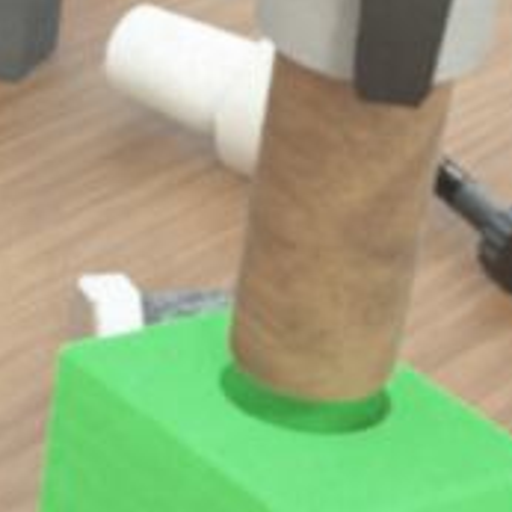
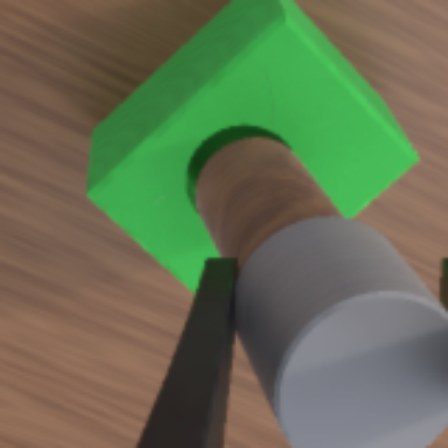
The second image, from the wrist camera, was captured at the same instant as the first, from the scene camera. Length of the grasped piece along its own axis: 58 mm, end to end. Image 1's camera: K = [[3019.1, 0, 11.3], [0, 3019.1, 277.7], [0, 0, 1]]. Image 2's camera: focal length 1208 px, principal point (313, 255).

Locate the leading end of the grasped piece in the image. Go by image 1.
(312, 349)

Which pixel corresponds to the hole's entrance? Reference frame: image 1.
(304, 391)

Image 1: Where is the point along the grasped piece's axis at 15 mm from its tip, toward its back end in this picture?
(335, 223)

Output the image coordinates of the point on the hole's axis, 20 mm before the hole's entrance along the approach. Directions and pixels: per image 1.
(335, 212)

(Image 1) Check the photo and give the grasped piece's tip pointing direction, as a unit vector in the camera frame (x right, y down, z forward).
[-0.09, 0.83, 0.56]

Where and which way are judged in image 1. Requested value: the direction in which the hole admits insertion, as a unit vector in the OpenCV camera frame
[-0.11, 0.89, 0.44]

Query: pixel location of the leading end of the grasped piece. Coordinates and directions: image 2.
(252, 192)

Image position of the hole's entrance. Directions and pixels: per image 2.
(243, 180)

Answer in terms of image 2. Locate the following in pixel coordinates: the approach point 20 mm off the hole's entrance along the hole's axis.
(255, 231)

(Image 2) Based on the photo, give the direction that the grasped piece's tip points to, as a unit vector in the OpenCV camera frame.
[-0.27, -0.40, 0.88]

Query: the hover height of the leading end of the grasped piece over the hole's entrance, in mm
5

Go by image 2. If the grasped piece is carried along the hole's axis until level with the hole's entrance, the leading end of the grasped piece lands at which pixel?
(249, 180)

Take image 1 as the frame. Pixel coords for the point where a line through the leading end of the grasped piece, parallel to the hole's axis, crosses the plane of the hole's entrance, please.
(304, 395)

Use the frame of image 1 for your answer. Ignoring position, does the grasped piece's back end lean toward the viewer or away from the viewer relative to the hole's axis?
Toward

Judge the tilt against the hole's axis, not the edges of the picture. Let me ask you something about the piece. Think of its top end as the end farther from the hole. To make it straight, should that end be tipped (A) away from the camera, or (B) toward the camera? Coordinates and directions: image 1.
A

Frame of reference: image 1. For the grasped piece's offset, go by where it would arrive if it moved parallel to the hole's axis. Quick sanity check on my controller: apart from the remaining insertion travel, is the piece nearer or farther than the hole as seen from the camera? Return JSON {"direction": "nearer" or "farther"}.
{"direction": "nearer"}

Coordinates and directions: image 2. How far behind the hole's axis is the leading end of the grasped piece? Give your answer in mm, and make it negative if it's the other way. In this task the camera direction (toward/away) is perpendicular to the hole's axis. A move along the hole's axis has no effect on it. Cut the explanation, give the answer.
0
